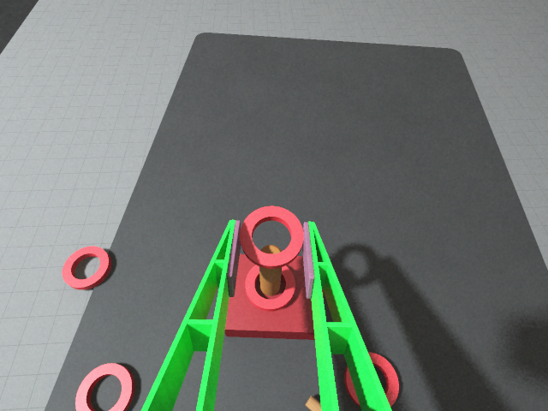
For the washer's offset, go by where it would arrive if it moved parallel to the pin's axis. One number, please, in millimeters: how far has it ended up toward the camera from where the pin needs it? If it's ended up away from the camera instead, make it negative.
-6.3 mm
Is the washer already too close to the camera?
No
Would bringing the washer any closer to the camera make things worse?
No
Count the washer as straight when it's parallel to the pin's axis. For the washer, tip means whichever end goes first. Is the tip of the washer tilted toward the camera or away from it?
away
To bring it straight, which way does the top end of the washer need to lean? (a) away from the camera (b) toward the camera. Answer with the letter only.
a
